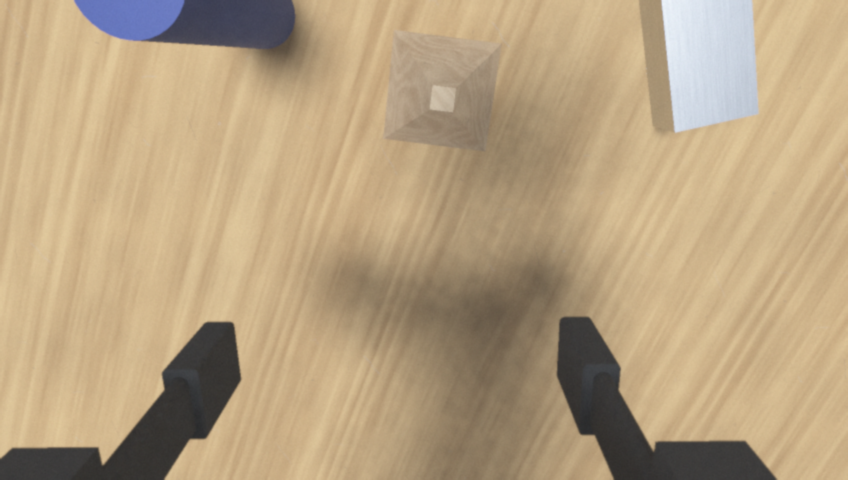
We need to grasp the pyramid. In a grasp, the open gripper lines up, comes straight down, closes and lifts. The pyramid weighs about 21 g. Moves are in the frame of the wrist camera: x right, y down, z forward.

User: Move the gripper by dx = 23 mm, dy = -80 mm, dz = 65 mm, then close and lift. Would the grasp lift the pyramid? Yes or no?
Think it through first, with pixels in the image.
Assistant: Open fingertips: (359, 98) and (580, 94)
Their height above the table: 36 mm
Way in: clear.
The fingers overlap it by 8 mm from their tips.
Width at the pads: 15 mm
Once gripped, the pads press on it about 25° from head-on.
Weight: about 21 g
Center of mass: (441, 94), 0 mm horizontally from the middle of where it's gripped
The pads can hold that.
Answer: Yes
